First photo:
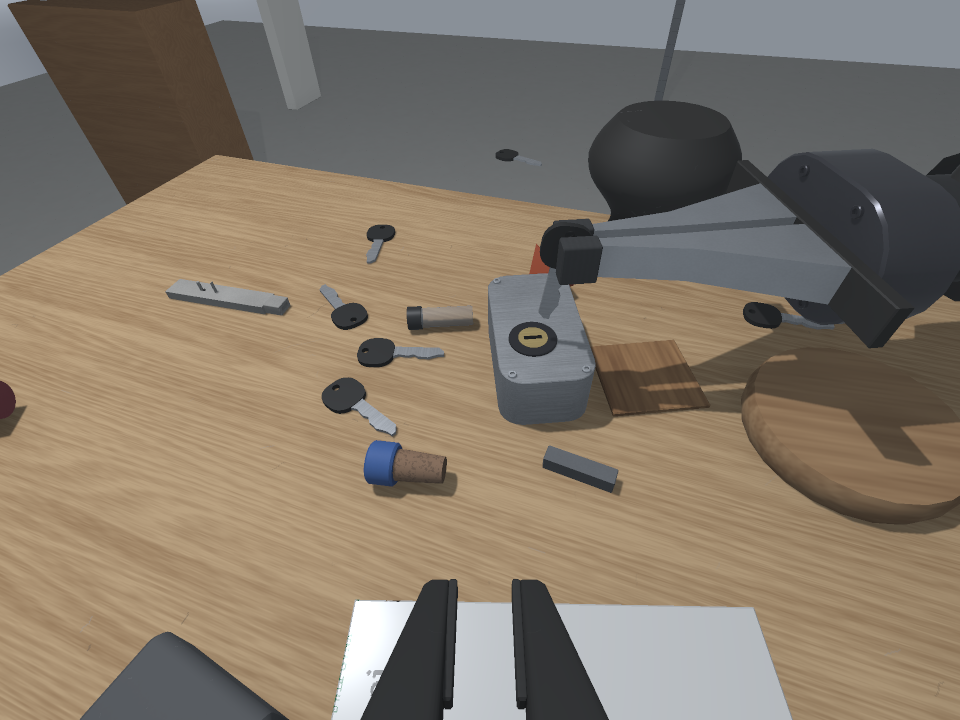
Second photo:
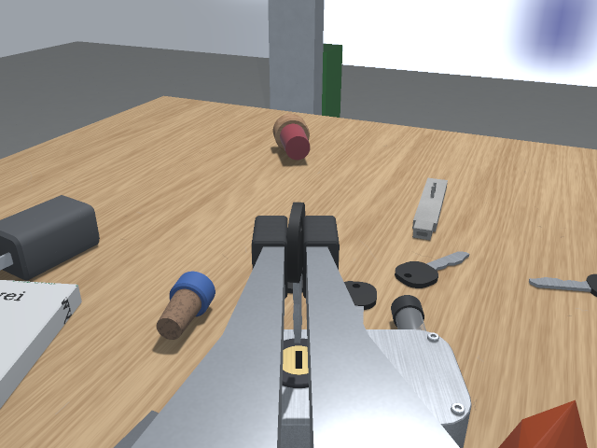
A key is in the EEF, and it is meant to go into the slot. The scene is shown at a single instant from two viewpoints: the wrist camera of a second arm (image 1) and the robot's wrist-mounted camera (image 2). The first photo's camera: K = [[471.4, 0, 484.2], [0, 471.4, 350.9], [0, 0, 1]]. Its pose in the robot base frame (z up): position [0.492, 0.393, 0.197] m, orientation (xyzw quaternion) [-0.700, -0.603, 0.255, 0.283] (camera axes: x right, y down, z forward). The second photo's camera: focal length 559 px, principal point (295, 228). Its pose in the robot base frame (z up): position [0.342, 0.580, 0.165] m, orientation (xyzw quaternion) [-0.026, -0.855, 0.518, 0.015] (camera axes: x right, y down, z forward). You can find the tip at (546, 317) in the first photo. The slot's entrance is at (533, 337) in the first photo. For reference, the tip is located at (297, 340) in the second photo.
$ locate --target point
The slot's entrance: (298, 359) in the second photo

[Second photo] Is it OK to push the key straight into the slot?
Not yet. Tilt the key's back end 7.7° away from the camera, pivoting on its tip. Twist it 6.6° counterclockwise, as seen from its back end. Move the key 5.3 mm away from the camera. Then slide it straight in.
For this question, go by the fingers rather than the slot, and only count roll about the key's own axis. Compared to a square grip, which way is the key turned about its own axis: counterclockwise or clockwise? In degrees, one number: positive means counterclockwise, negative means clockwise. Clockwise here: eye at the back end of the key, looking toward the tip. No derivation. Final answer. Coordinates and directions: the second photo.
-6.6
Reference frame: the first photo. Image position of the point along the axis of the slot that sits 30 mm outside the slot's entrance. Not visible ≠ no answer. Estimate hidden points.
(536, 287)
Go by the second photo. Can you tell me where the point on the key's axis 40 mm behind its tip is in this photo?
(296, 236)
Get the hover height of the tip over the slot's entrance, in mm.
12.5 mm
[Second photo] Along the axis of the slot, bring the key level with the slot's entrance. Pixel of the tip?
(297, 370)
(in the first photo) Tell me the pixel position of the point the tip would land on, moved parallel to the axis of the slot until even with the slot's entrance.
(544, 337)
